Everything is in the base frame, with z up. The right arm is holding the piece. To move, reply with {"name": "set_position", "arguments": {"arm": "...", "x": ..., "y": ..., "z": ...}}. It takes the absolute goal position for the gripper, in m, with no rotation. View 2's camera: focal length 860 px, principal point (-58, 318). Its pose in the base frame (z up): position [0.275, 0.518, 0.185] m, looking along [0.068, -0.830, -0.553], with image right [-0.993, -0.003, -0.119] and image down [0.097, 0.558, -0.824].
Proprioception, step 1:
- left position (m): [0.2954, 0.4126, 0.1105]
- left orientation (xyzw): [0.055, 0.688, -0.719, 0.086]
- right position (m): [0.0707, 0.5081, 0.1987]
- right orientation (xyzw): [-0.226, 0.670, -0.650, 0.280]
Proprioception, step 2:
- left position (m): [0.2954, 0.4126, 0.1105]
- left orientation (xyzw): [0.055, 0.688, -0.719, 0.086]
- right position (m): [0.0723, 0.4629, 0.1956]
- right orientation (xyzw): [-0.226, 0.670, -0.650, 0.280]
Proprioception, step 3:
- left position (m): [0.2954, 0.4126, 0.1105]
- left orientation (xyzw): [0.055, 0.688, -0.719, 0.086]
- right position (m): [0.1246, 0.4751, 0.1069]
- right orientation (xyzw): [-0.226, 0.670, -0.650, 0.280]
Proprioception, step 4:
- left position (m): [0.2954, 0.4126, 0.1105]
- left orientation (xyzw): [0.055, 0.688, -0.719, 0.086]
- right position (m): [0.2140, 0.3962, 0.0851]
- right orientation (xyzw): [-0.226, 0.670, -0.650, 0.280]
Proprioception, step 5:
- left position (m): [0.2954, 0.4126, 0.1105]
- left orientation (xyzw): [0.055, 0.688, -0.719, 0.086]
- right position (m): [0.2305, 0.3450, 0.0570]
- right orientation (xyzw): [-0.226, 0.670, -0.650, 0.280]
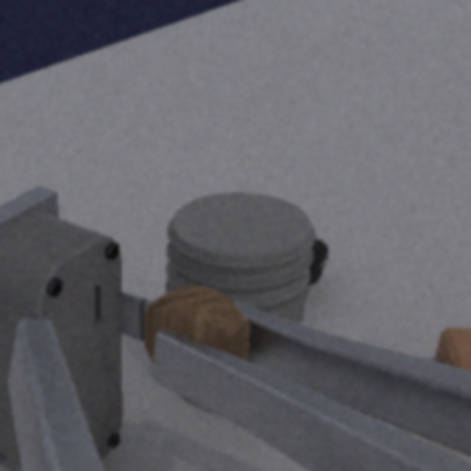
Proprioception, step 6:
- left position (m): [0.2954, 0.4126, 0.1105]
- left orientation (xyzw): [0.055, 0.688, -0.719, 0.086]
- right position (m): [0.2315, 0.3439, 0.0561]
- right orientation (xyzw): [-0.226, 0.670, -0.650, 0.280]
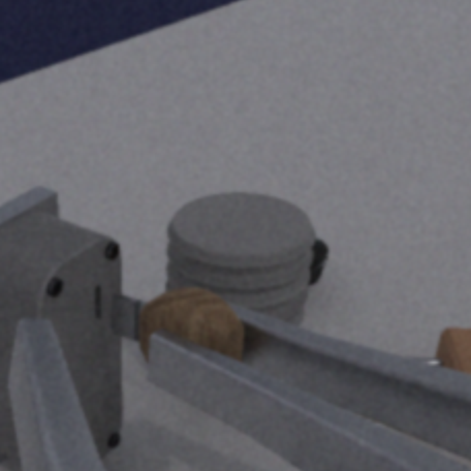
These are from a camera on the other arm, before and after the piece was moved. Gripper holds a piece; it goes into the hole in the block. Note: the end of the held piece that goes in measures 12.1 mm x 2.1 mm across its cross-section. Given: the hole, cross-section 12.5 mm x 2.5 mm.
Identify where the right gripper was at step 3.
[0.1246, 0.4751, 0.1069]
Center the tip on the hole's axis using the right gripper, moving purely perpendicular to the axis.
{"name": "set_position", "arguments": {"arm": "right", "x": 0.2302, "y": 0.3427, "z": 0.0551}}
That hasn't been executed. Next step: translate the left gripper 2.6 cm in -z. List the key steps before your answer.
Now at [0.2954, 0.4126, 0.1105]
Move by [0.0000, 0.0000, -0.0260]
x: 0.2954 + 0.0000 = 0.2954
y: 0.4126 + 0.0000 = 0.4126
z: 0.1105 - 0.0260 = 0.0845
Answer: {"name": "set_position", "arguments": {"arm": "left", "x": 0.2954, "y": 0.4126, "z": 0.0845}}
